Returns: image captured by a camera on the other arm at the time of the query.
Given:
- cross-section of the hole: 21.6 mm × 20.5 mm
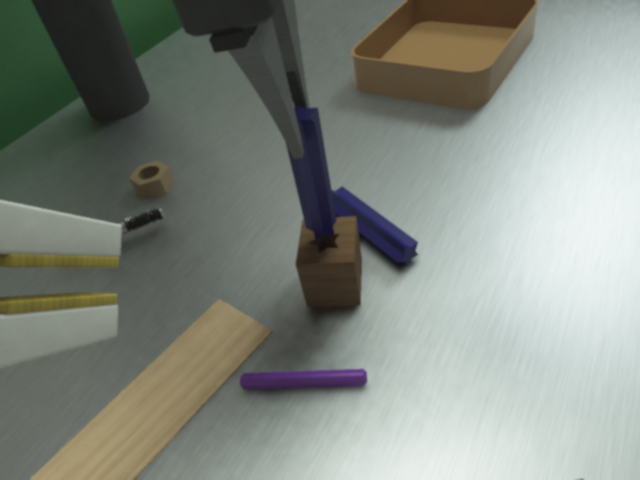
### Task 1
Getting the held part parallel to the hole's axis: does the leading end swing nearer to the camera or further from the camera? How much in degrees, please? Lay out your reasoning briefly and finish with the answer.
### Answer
Leading end at (322, 229)
50 mm back along its center line: (311, 172)
If it were straight, that would be at (310, 167)
The difference has a component of 5.2 px nearer to the camera
At about 1.02 px/mm, that's 5.2 / 1.02 = 5.1 mm
Its top leans asin(5.1 / 50) = 6° that way, so its leading end points further from the camera
Answer: 6° nearer
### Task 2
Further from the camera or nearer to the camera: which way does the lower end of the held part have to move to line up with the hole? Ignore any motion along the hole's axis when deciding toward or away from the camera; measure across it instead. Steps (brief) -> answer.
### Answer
Leading end at (322, 229), hole at (325, 241)
Gap along the axis ≈ 7.4 mm
Pushed straight in, it lands at (324, 237)
Its miss has a component of 4.4 px further from the camera
Scale that way ≈ 1.05 px/mm
Offset = 4.4 / 1.05 = 4.2 mm
Answer: nearer
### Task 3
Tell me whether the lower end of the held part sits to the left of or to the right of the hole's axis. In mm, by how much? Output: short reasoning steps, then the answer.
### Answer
Leading end at (322, 229), hole at (325, 241)
Gap along the axis ≈ 7.4 mm
Pushed straight in, it lands at (324, 237)
Its miss has a component of 0.4 px to the left
Scale that way ≈ 1.52 px/mm
Offset = 0.4 / 1.52 = 0.3 mm
Answer: 0.3 mm left
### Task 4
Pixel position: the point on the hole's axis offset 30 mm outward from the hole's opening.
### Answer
(318, 207)
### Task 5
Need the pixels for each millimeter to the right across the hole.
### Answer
1.5
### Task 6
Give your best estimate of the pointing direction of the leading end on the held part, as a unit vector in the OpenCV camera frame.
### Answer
[0.13, 0.64, 0.76]
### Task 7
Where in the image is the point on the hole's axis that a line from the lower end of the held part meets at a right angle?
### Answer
(323, 233)
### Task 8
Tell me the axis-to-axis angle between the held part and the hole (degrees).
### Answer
6
